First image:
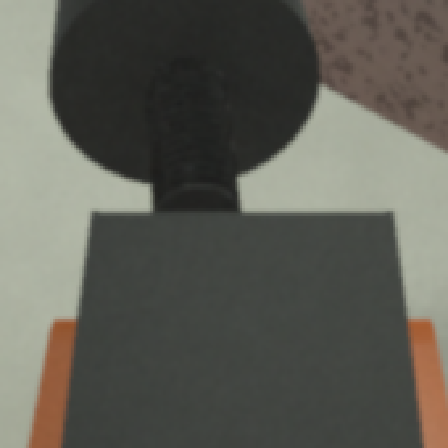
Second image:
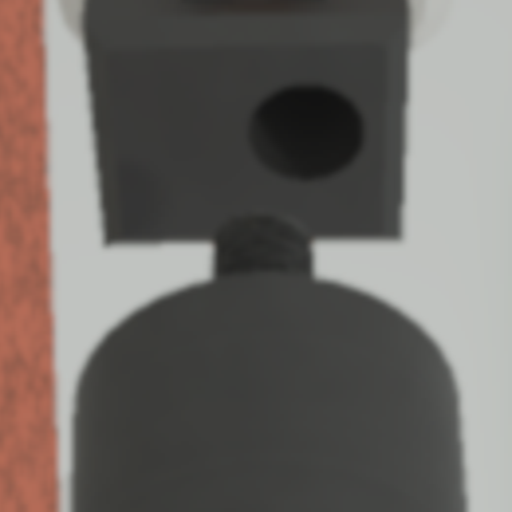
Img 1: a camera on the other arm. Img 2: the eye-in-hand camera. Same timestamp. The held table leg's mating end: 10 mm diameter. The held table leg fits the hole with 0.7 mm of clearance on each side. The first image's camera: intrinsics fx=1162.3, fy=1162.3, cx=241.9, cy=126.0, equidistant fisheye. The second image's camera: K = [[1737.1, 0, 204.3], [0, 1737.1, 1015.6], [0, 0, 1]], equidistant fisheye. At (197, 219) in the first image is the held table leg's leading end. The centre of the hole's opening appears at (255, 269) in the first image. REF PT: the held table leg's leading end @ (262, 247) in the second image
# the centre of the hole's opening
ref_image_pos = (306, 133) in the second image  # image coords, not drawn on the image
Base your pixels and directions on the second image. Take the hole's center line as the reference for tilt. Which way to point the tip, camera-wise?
Away from the camera.
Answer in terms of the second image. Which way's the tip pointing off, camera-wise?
Toward the camera.
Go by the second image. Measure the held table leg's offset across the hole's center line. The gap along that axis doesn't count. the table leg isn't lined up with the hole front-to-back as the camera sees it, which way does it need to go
forward, toward the camera
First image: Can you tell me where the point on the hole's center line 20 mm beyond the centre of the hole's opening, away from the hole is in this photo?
(253, 137)
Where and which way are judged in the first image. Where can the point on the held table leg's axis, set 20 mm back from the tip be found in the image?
(186, 104)
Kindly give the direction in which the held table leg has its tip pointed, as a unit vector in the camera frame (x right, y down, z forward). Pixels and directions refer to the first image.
[0.09, 0.64, -0.76]
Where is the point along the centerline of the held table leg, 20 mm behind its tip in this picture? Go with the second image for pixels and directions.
(266, 389)
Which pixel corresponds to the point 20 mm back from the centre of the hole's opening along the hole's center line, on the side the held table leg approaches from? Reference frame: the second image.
(313, 243)
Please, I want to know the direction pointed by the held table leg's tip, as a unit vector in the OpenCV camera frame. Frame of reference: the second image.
[0.01, -0.91, 0.42]
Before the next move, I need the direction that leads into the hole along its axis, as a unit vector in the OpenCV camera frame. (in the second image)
[0.01, -0.86, 0.50]
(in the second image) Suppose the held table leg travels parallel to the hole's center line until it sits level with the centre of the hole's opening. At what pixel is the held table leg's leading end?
(261, 183)
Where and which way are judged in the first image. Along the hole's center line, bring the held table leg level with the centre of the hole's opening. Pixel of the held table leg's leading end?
(194, 300)
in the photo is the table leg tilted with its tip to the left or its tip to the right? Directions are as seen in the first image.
right
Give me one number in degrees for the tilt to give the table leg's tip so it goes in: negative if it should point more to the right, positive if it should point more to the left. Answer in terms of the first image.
+5°
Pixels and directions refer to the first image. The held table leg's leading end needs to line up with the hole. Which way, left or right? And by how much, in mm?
Right, 6 mm
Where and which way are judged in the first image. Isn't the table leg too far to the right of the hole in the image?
No
